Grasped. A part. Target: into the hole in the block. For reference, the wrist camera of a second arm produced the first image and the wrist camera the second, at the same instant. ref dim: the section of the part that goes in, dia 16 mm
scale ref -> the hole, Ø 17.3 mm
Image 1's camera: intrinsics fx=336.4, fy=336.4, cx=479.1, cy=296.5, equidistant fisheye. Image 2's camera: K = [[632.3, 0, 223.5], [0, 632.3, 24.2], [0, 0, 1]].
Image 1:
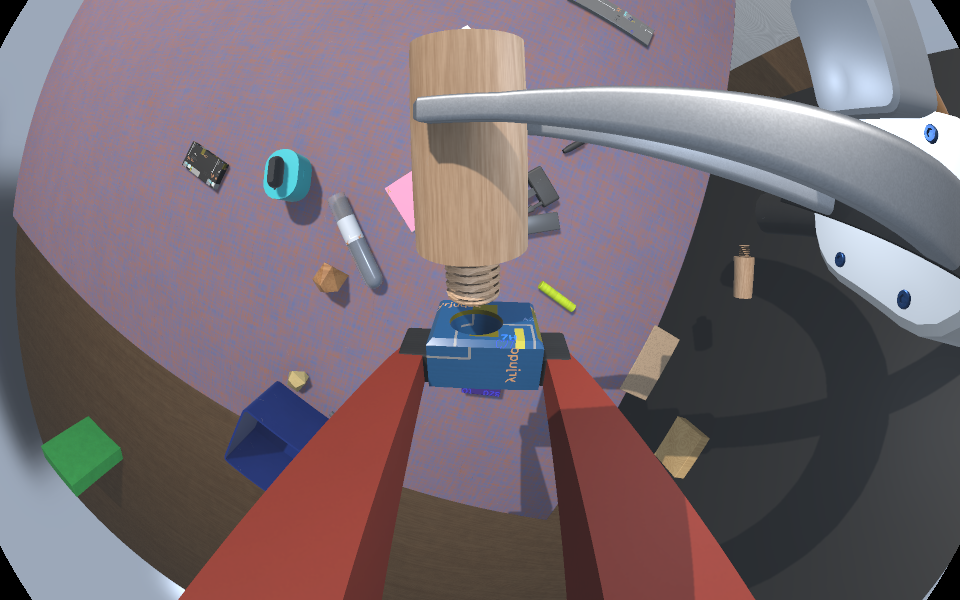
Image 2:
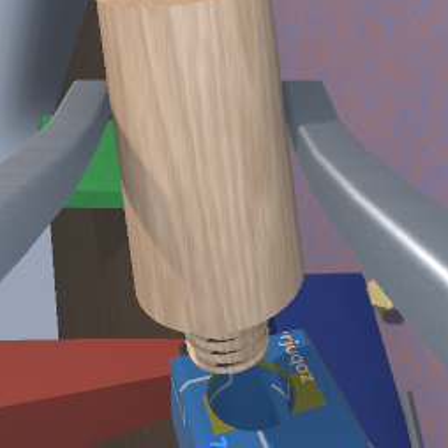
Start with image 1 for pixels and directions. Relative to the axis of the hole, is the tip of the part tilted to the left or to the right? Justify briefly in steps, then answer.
Tip at [473, 293]
50 mm back along its center line: [468, 115]
If it were straight, that would be at [476, 116]
The difference has a component of 8.2 px to the left
At about 3.97 px/mm, that's 8.2 / 3.97 = 2.1 mm
Its rear end leans asin(2.1 / 50) = 2° that way, so its tip points to the right
Final answer: Right
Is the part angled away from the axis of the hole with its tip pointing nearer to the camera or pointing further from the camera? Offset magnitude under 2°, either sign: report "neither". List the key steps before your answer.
If it were straight, the part would be seen about 67° from end-on
It's seen about 61° from end-on
Its rear end leans 67 - 61 = 6° nearer to the camera, so its tip points further from the camera
Final answer: Further
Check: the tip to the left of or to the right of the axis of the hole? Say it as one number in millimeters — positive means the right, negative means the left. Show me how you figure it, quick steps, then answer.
Tip at [473, 293], hole at [476, 321]
Gap along the axis ≈ 11.7 mm
Pushed straight in, it lands at [473, 328]
Its miss has a component of 3.3 px to the left
Scale that way ≈ 3.18 px/mm
Offset = 3.3 / 3.18 = 1.0 mm
Final answer: -1.0
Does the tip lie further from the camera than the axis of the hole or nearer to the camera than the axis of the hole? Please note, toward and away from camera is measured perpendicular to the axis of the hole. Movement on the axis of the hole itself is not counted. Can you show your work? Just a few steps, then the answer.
Image 1: tip at [473, 293], hole at [476, 321]
Image 2: tip at [228, 343], hole at [251, 391]
Let g be the gap along the axis, d the offset away from image 1's camera, and s the offset to the right in image 1
s ≈ -1.0 mm
In image 1 it looks 8.3 mm out along the axis: 0.88 g + 0.47 d = 8.3
In image 2 it looks -4.4 mm across the axis (right is positive): 0.92 d + 0.38 s = -4.4
Solving: g = 11.8 mm, d = -4.4 mm
Final answer: Nearer
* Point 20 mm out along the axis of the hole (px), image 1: [477, 261]
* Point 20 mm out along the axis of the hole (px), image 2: [252, 304]
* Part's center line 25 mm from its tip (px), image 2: [213, 226]
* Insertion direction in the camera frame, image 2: [0.00, 0.96, 0.27]
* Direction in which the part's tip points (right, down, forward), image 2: [0.11, 0.96, 0.26]
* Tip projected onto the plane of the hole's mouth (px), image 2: [228, 393]
